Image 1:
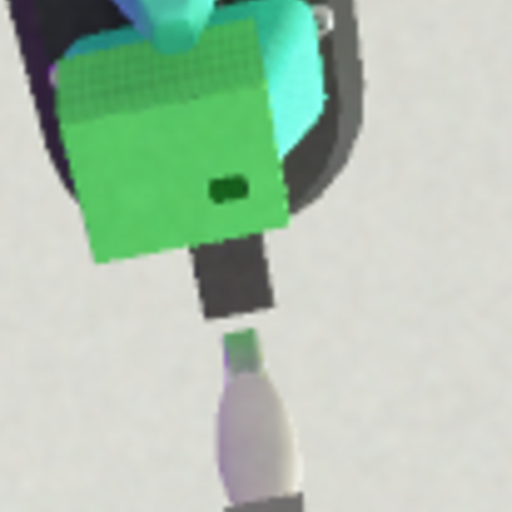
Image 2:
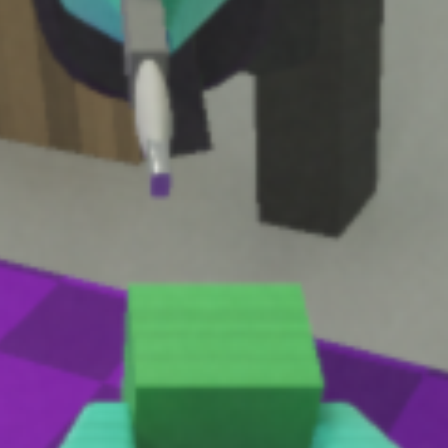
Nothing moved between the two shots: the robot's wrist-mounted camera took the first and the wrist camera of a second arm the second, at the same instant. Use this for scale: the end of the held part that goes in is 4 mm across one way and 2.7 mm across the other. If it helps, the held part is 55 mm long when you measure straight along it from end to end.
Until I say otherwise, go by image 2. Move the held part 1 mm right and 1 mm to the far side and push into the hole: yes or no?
No. That move goes the wrong way. Shift the held part 1 mm right and 1 mm to the near side. Then push it straight in.
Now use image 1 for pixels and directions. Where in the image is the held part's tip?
[241, 340]
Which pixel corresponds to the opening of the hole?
[228, 189]
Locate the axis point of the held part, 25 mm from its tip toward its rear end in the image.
[264, 501]
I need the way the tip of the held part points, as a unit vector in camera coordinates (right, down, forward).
[-0.02, -0.67, 0.74]
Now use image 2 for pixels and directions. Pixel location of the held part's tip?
[160, 185]
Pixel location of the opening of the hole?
[184, 325]
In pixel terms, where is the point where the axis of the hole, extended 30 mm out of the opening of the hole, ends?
[166, 170]
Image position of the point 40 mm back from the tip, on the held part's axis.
[143, 30]
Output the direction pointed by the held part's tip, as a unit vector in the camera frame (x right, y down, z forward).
[0.00, 0.67, -0.74]
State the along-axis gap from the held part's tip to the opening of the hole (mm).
28 mm
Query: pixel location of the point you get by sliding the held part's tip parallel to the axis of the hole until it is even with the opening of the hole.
[177, 332]
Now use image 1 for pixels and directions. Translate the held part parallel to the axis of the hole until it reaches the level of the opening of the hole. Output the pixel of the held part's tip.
[220, 196]
